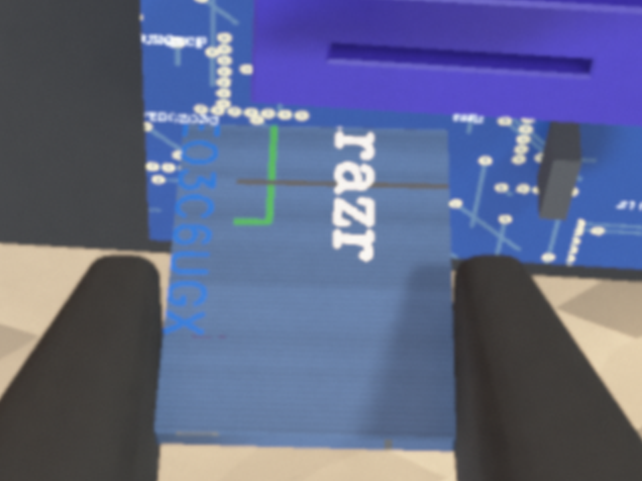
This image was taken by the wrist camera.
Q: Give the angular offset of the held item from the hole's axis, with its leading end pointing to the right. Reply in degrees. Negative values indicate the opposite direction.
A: -1
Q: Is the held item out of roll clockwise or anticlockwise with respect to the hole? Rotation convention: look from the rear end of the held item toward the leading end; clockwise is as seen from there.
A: Anticlockwise
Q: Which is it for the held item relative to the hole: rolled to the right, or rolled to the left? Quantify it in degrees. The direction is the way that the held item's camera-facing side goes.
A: Left, 3°
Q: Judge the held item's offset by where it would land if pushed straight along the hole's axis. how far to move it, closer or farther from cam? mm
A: closer, 1.8 mm
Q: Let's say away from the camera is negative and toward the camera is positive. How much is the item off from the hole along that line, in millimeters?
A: -1.8 mm
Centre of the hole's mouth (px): (460, 61)
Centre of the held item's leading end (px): (315, 132)
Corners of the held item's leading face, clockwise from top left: (183, 122), (447, 128), (446, 142), (185, 136)
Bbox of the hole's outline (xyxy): [329, 44, 593, 77]
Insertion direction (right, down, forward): [0.04, -0.78, 0.63]
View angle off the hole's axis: 50°
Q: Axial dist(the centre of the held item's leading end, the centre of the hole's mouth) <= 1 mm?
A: No
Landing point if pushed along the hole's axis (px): (318, 71)
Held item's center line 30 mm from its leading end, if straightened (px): (301, 425)
